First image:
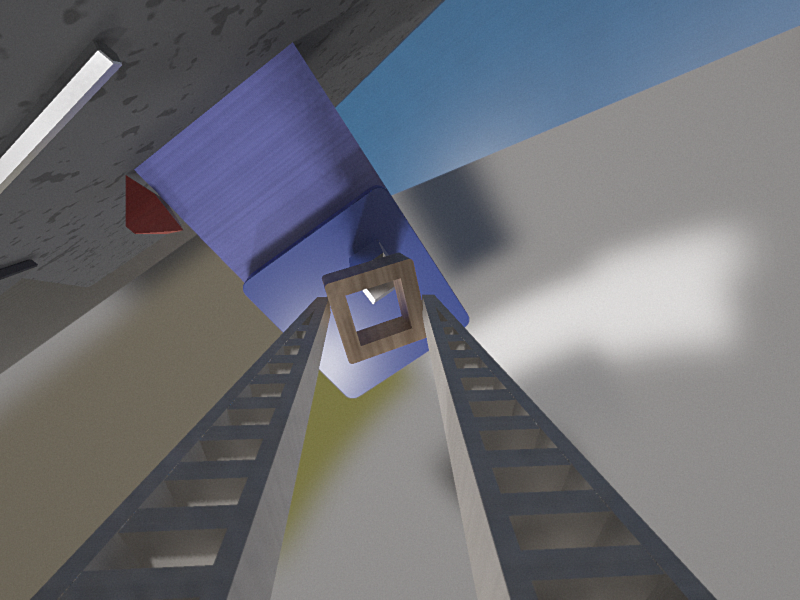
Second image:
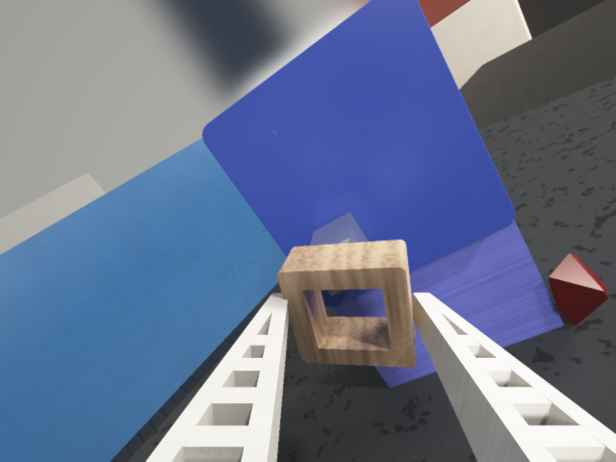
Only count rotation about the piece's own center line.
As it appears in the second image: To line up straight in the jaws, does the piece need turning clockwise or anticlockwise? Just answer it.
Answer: clockwise

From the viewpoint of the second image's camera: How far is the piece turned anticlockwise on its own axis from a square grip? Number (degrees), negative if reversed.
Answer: 13

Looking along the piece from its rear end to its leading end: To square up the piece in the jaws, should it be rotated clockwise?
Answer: yes

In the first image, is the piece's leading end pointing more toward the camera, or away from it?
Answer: away

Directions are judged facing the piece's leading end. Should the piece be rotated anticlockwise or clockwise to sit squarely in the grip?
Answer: anticlockwise
